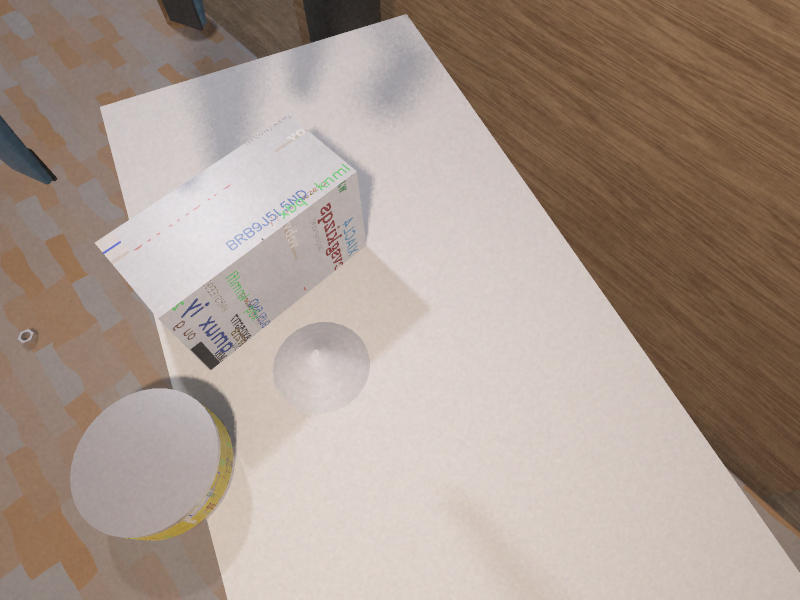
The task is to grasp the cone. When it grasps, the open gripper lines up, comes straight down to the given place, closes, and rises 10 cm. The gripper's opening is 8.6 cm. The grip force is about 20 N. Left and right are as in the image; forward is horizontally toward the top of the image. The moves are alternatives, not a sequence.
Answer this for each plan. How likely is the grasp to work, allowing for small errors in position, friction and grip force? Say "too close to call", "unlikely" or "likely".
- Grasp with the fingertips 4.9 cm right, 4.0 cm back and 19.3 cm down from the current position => unlikely
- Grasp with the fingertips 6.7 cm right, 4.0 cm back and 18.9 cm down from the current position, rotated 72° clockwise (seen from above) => unlikely
